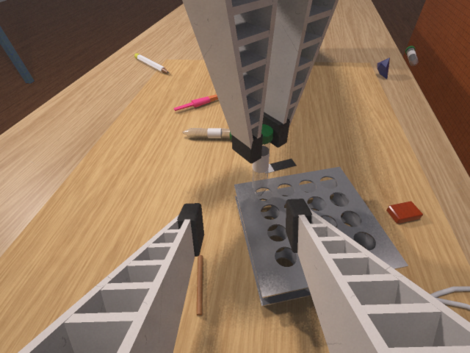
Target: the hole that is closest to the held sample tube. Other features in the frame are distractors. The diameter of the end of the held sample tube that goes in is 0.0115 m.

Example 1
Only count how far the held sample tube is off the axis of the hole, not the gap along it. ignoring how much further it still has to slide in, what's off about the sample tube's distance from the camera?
it's too close
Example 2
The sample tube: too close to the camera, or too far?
Too close
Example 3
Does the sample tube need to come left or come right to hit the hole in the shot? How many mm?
Right, 3 mm
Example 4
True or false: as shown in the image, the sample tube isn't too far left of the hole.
False
